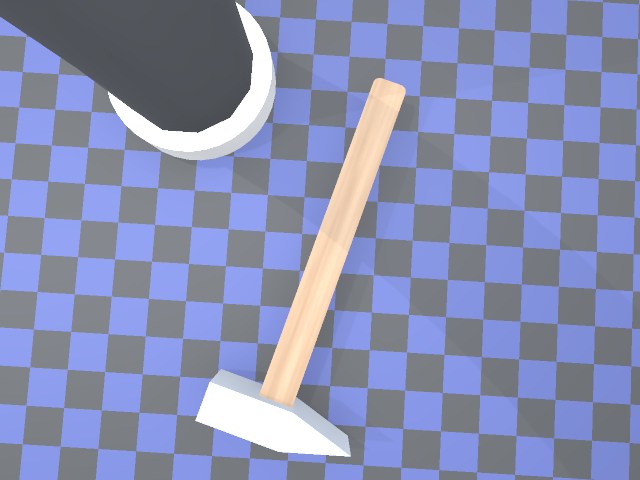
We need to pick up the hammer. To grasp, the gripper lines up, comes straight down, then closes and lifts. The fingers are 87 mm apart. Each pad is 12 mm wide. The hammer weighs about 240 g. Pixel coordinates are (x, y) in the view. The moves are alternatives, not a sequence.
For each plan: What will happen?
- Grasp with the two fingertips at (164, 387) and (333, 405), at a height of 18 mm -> It slips out as the fingers close.
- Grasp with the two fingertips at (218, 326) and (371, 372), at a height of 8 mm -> It's held firmly, and lifts cleanly.
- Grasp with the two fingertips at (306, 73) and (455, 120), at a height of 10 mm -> It swings in the fingers, since they grip too far from its center of mass.
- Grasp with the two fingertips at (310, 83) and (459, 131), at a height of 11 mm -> It swings in the fingers, since they grip too far from its center of mass.
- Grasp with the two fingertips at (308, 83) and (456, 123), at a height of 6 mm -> It swings in the fingers, since they grip too far from its center of mass.
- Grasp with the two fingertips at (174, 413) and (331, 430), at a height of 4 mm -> A finger hits the hammer on the way in.
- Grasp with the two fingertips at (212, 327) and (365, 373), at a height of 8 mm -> It's held firmly, and lifts cleanly.
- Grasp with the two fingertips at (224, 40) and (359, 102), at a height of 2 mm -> A finger hits the hammer on the way in.
